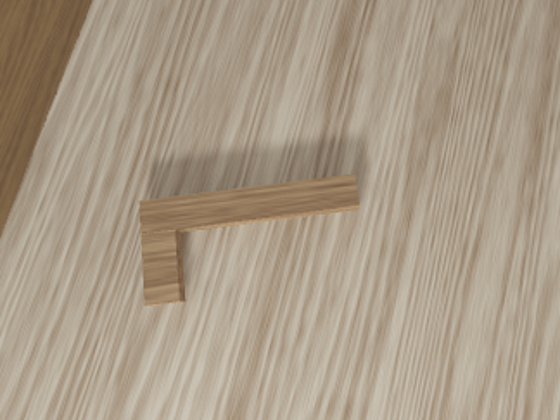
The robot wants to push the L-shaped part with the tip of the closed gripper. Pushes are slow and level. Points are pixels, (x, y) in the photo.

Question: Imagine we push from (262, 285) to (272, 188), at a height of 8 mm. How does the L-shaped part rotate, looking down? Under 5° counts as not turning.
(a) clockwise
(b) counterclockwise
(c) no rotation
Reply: b
